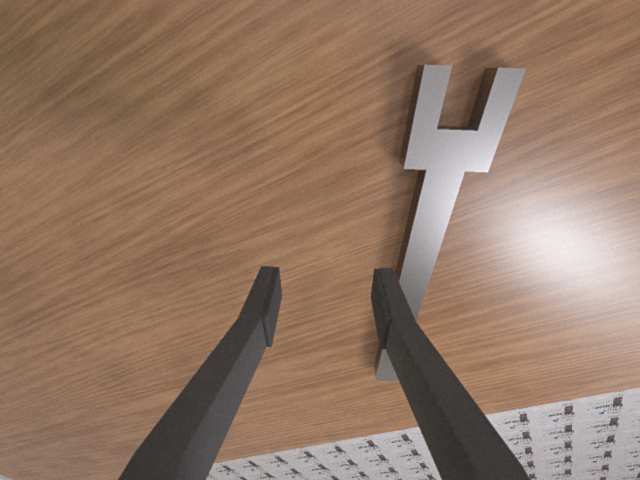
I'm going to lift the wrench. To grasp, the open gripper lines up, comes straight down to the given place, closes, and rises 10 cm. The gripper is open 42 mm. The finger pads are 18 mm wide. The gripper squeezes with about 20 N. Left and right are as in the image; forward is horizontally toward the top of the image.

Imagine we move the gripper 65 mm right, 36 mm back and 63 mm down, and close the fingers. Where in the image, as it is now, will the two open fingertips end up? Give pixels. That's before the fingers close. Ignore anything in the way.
(387, 264) and (446, 264)

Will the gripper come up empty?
No.

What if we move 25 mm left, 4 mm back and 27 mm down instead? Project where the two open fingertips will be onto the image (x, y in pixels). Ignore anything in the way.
(244, 255) and (320, 255)
